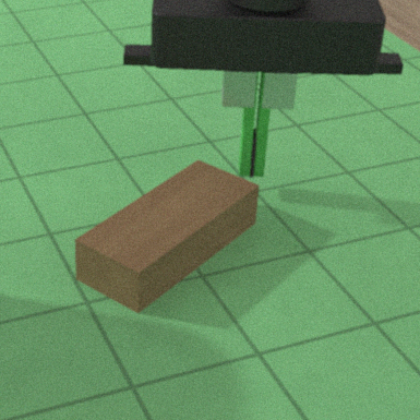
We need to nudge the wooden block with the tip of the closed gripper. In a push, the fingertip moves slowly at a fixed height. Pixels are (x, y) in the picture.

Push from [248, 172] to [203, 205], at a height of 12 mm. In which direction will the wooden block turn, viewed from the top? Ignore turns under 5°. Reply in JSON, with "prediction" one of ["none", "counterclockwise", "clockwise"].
{"prediction": "none"}
